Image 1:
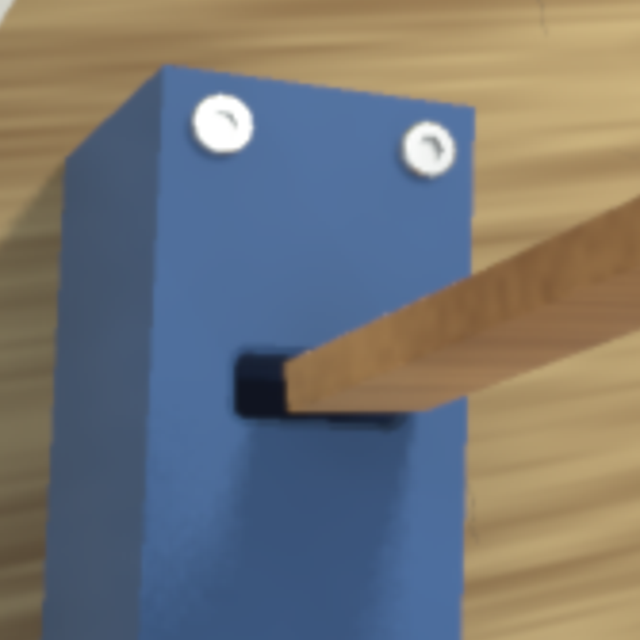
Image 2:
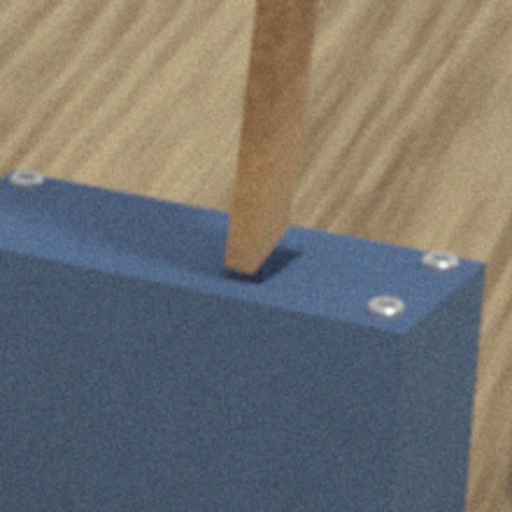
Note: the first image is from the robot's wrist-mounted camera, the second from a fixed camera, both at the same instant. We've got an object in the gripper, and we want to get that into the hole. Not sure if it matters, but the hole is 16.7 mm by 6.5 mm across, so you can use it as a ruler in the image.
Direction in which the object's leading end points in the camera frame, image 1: [-0.64, 0.21, 0.74]
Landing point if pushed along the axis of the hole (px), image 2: (255, 267)
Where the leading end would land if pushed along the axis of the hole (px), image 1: (346, 390)
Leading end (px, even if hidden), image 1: (355, 388)
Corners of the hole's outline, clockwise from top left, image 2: (221, 275), (266, 240), (303, 247), (258, 283)
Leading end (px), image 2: (256, 250)
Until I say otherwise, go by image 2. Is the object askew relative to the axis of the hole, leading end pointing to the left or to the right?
Left
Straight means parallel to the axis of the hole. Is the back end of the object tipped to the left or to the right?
right
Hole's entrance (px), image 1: (320, 388)
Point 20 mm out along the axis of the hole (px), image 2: (268, 142)
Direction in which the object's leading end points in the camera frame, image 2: [0.00, 0.76, 0.65]
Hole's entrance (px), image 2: (262, 261)
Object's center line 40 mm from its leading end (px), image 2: (284, 28)
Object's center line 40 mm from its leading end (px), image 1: (579, 294)
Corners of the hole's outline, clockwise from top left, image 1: (237, 351), (401, 361), (400, 424), (234, 417)
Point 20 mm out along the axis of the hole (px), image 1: (387, 374)
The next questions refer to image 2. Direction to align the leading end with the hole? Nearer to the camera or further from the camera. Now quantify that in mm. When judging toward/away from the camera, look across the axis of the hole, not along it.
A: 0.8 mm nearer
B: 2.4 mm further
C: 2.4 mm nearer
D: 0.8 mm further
B
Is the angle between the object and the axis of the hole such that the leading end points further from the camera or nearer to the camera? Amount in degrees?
Further, 11°
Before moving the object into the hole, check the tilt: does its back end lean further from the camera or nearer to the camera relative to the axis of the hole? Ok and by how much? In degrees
Nearer, 11°
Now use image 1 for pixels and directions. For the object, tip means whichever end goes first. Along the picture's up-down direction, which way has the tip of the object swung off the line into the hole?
Downward
